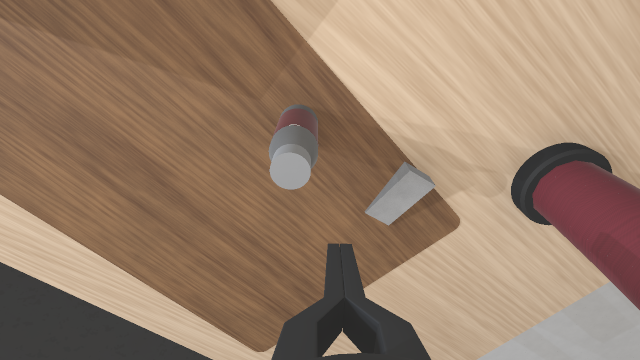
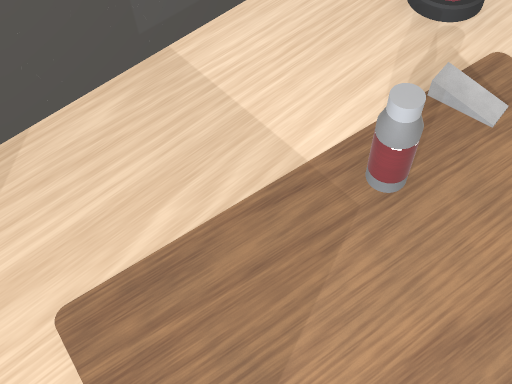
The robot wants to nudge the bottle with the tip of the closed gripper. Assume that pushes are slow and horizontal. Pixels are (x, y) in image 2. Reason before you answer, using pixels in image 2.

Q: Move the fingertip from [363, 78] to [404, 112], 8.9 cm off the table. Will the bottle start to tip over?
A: Center of mass: [394, 143]
The push is 8.9 cm up, and the edge of the base is 1.9 cm past the center of mass.
Tipping takes table friction over about 0.2, and most tables have more.
Answer: Yes
